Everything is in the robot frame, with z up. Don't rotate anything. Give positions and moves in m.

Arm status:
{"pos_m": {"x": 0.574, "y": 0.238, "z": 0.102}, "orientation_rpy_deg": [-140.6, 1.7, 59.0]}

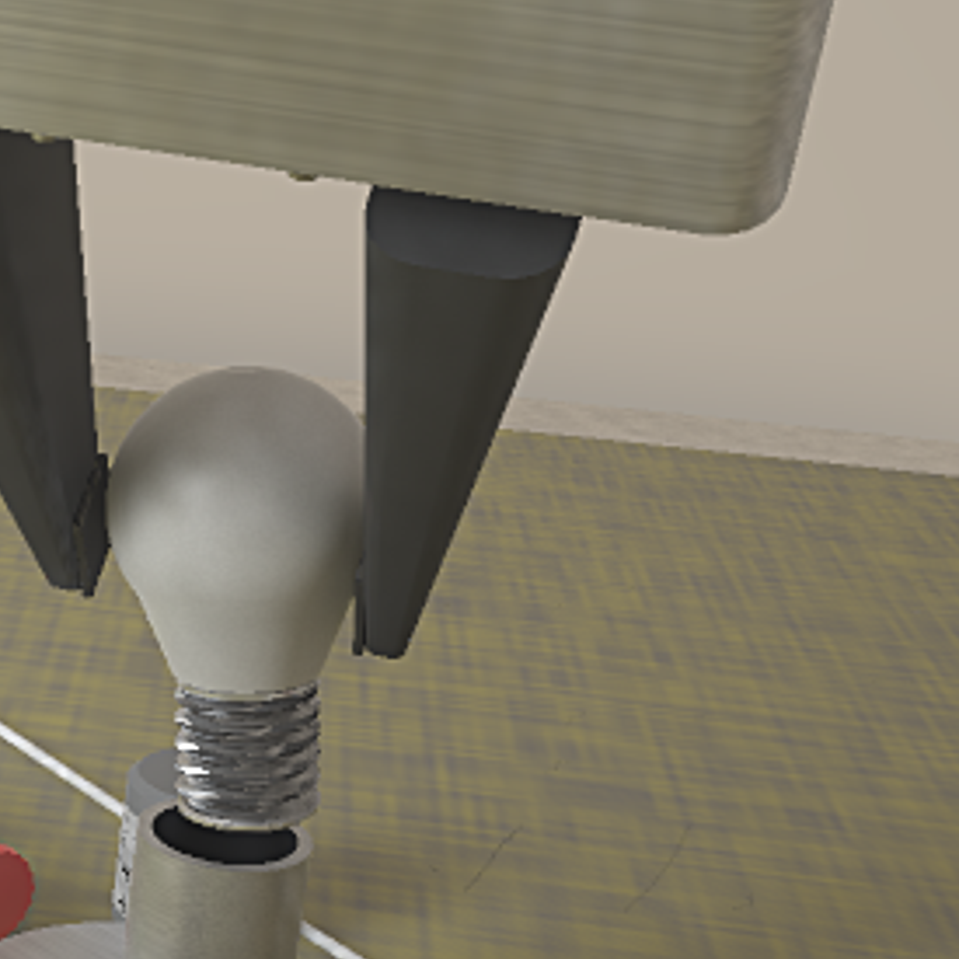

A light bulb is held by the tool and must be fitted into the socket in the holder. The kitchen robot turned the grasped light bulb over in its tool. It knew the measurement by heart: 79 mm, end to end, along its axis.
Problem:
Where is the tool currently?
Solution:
{"x": 0.574, "y": 0.238, "z": 0.102}
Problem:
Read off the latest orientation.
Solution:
[-140.6, 1.7, 59.0]
